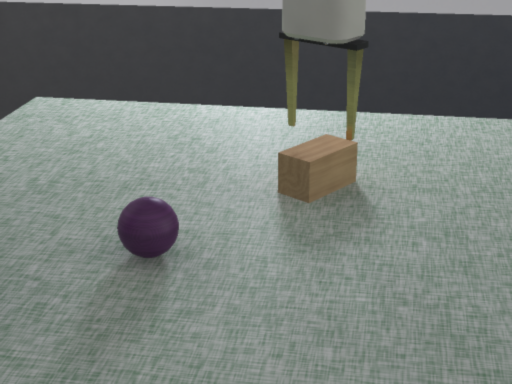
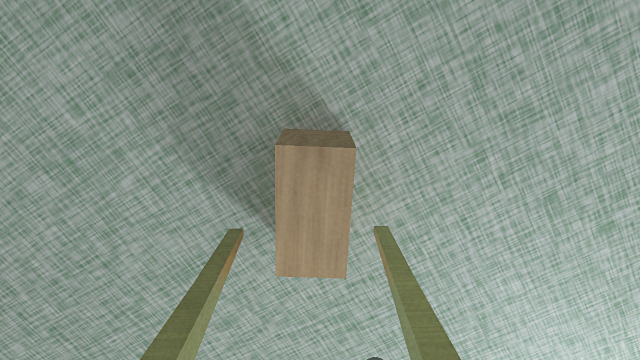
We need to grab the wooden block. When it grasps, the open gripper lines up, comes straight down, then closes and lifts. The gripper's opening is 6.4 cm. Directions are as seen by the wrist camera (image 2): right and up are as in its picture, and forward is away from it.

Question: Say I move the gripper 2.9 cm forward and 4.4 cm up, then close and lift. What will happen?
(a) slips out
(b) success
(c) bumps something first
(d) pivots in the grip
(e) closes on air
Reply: b

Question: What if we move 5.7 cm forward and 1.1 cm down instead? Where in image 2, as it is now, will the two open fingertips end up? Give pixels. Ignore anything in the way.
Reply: (263, 235) and (359, 233)

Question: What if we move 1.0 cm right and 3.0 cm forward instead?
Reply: (272, 223) and (382, 221)
